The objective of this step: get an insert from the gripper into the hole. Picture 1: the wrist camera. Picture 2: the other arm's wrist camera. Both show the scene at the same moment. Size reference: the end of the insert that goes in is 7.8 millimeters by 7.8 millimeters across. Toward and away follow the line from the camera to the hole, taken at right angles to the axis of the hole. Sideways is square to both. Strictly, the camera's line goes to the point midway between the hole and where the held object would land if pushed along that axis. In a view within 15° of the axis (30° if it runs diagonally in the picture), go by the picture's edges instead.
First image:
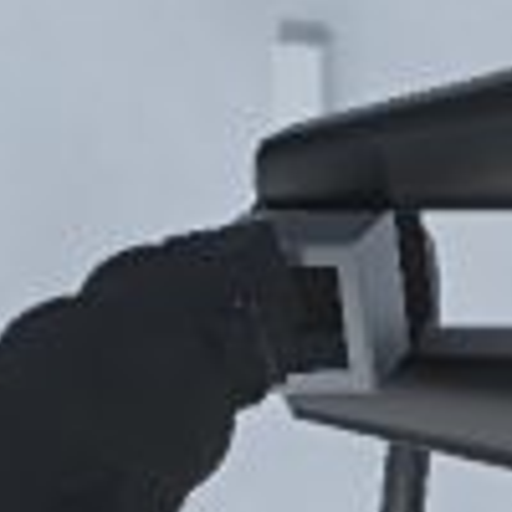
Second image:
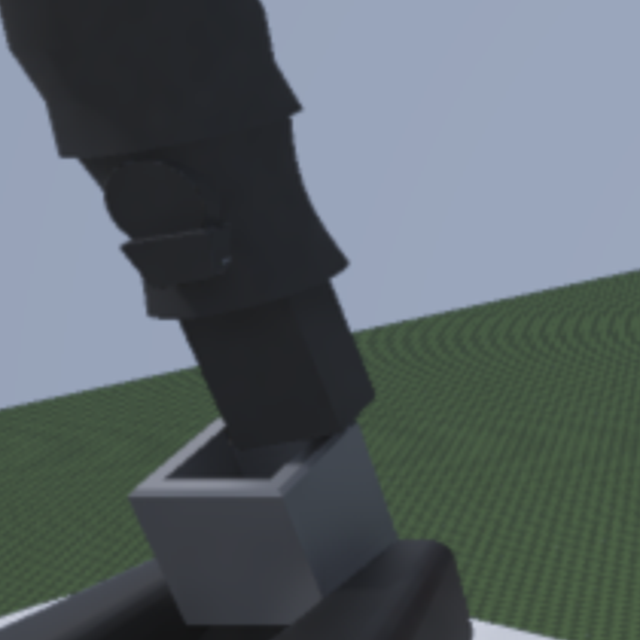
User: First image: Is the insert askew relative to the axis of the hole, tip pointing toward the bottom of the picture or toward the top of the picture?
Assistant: Up
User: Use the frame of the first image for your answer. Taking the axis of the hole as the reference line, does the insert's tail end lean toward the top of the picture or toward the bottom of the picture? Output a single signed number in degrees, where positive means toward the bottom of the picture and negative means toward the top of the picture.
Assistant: 7
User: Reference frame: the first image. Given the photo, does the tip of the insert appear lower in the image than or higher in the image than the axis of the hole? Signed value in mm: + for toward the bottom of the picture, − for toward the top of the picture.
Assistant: -4
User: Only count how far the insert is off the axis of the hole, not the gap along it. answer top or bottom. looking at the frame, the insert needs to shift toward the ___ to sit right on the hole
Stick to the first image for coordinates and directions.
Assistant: bottom
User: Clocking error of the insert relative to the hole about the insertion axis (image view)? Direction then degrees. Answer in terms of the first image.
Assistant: CCW 10 deg
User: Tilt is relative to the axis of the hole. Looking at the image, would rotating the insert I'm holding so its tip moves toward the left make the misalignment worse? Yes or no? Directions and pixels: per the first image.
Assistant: No
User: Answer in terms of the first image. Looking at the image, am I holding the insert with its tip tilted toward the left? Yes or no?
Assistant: No
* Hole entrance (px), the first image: [288, 320]
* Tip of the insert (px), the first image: [239, 274]
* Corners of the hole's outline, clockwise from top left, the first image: [224, 268], [337, 265], [350, 371], [239, 374]
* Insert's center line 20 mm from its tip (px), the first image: [128, 384]
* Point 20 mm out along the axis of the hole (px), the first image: [211, 397]
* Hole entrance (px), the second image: [245, 453]
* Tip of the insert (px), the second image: [309, 424]
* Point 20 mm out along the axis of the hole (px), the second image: [146, 204]
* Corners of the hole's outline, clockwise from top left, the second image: [161, 480], [223, 427], [325, 427], [270, 480]
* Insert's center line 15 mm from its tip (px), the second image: [231, 238]
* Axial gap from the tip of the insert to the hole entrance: 1 mm
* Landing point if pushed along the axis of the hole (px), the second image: [313, 435]
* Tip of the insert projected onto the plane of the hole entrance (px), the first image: [243, 271]
